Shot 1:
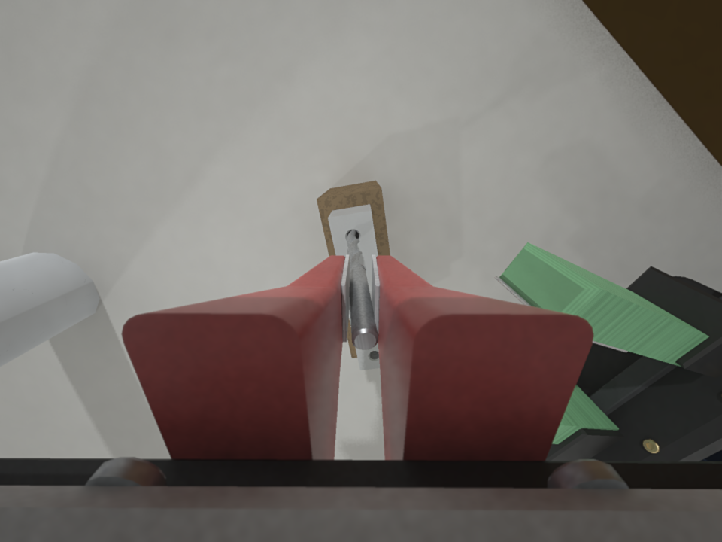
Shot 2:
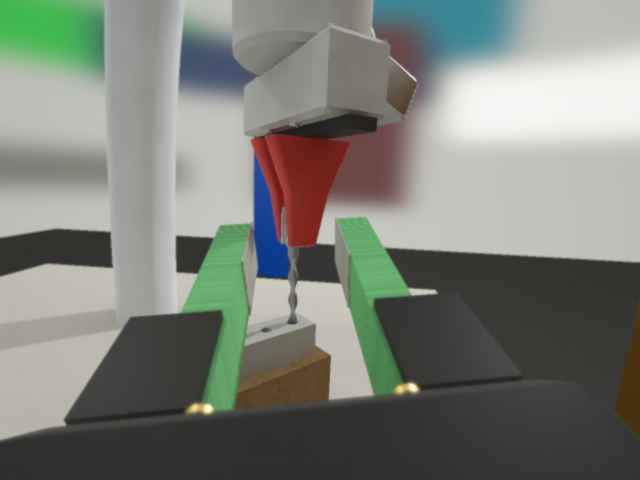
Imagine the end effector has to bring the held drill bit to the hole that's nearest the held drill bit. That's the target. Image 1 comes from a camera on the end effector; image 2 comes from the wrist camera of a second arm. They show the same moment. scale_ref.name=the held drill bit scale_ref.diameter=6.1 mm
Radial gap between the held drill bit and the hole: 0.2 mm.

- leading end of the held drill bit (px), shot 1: (352, 235)
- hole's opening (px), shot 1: (353, 236)
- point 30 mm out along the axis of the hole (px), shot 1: (350, 256)
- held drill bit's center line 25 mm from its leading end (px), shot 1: (354, 254)
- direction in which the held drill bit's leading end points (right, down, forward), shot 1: [-0.07, -0.43, 0.90]
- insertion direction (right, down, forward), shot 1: [0.00, -0.38, 0.93]
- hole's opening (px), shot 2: (291, 321)
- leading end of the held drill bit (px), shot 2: (292, 321)
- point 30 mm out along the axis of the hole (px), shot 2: (292, 276)
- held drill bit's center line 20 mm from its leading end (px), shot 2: (292, 291)
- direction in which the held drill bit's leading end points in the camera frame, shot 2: [-0.03, 0.96, 0.27]
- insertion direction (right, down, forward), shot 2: [-0.04, 0.98, 0.18]
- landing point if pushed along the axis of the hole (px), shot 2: (292, 321)
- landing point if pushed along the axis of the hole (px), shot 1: (352, 235)

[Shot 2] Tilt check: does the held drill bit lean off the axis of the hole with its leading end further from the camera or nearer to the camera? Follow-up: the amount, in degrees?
5 degrees further

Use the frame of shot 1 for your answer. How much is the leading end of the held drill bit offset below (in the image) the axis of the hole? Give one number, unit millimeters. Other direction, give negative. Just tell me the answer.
-0.8
